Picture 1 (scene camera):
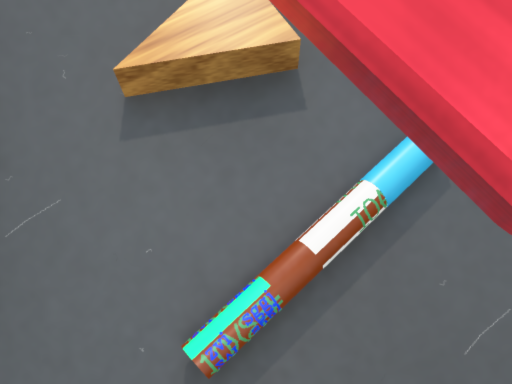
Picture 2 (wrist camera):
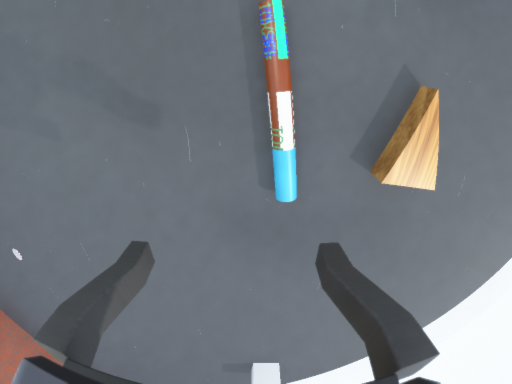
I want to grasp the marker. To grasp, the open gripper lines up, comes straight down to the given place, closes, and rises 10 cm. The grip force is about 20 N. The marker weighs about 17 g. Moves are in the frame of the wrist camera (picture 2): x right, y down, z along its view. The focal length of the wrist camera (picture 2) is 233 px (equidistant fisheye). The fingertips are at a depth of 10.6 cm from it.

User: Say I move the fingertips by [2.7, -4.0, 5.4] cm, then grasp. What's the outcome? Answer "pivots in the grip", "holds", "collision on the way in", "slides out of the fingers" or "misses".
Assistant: misses
